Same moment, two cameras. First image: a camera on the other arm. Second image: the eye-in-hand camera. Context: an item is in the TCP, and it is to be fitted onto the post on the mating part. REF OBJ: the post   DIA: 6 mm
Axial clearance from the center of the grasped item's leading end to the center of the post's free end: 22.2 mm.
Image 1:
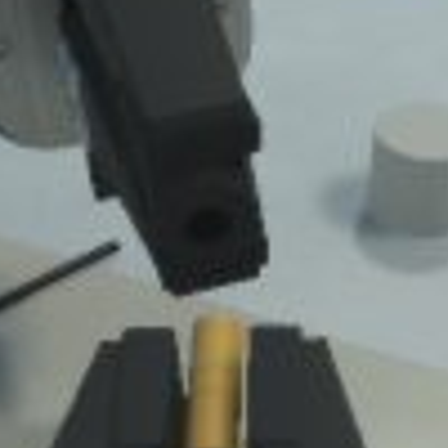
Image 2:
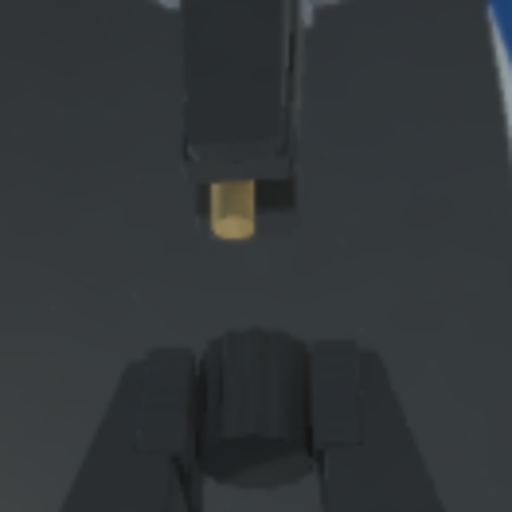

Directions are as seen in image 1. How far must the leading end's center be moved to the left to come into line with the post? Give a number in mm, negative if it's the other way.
-2
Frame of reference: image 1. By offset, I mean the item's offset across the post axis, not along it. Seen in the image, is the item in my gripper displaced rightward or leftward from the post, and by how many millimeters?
Leftward, 2 mm
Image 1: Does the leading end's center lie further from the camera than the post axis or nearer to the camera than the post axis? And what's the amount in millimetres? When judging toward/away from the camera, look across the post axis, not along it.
4 mm further
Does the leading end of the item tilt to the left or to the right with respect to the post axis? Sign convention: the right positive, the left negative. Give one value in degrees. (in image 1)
+8.8
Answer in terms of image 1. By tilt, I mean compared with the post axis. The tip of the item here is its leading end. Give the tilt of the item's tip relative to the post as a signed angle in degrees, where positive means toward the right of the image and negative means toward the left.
+8.8°
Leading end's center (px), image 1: (207, 226)
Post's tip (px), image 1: (217, 330)
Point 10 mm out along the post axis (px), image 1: (221, 271)
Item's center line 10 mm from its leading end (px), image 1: (200, 178)
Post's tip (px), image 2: (233, 228)
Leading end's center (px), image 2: (257, 359)
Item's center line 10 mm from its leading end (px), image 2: (255, 425)
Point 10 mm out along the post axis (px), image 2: (233, 288)
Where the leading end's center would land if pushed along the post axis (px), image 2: (255, 217)
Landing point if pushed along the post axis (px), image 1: (198, 351)
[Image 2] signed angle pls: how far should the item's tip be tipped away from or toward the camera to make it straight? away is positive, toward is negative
-8.6°
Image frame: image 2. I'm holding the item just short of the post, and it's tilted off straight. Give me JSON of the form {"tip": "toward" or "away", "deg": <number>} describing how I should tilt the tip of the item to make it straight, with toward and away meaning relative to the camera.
{"tip": "toward", "deg": 8.6}
